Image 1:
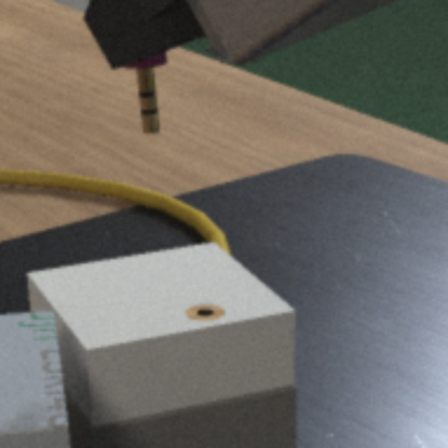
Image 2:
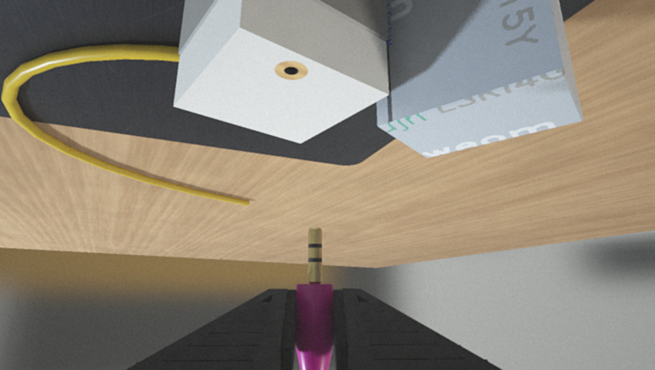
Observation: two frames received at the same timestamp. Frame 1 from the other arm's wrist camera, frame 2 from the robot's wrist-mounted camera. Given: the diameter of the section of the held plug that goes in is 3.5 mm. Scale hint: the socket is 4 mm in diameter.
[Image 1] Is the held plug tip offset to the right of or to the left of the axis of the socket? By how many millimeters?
left, 10.1 mm

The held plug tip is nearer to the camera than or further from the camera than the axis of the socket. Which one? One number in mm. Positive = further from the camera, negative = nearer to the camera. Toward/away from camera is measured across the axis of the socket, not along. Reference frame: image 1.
-1.5

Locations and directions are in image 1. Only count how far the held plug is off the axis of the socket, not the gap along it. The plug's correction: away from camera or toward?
Away from the camera.

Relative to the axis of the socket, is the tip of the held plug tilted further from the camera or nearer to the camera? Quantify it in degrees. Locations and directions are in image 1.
nearer, 2°

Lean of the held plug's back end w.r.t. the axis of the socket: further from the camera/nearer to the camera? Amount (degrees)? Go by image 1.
further, 2°
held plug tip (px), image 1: (151, 133)
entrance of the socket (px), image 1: (205, 312)
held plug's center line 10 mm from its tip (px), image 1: (146, 84)
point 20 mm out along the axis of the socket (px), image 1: (203, 227)
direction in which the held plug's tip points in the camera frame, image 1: [0.07, 0.88, 0.46]
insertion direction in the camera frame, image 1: [0.01, 0.87, 0.49]
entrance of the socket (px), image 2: (291, 70)
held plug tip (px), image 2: (315, 227)
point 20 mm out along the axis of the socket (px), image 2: (289, 139)
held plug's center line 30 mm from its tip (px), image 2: (314, 352)
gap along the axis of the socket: 41.1 mm
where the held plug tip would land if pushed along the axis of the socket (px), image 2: (316, 86)
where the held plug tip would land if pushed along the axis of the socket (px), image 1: (159, 316)

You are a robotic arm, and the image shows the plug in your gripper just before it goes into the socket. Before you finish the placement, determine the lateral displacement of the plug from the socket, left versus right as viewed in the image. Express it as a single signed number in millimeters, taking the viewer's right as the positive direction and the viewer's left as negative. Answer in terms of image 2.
+7.1 mm

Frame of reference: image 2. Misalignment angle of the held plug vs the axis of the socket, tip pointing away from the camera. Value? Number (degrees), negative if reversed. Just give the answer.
-4

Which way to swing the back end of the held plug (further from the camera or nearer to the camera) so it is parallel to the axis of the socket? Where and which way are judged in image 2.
nearer
